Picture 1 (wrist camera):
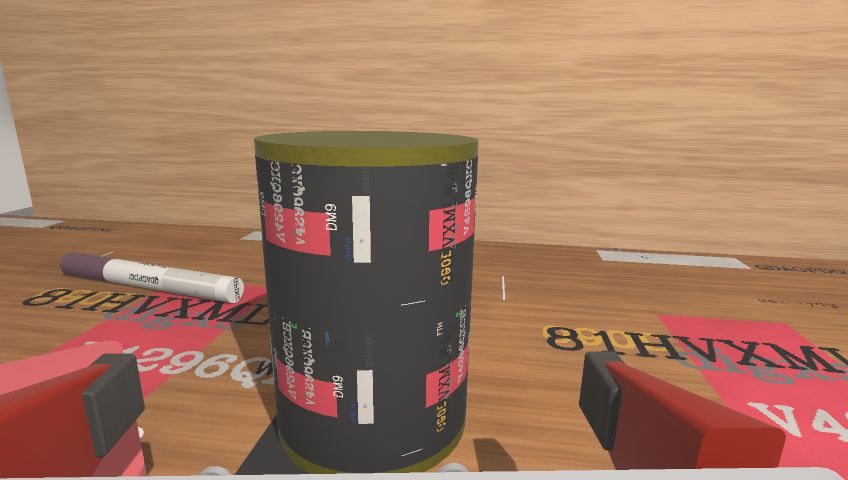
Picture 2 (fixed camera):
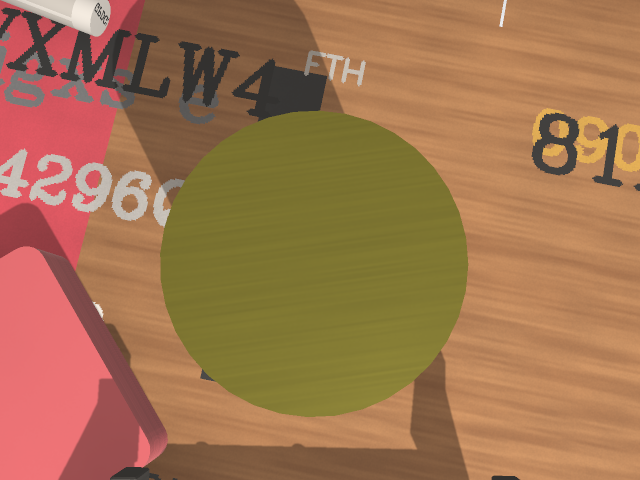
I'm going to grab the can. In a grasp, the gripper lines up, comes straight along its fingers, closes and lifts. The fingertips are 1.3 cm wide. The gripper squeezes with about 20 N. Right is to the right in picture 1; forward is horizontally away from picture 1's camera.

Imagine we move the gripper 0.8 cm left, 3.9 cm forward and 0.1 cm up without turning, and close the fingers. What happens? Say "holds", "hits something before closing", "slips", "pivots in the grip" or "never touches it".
slips

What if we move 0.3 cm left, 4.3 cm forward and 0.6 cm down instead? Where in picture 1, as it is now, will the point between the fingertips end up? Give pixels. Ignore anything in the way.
(371, 325)

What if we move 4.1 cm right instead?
(529, 382)

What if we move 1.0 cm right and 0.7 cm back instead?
(406, 397)

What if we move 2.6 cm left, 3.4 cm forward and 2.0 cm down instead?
(298, 374)
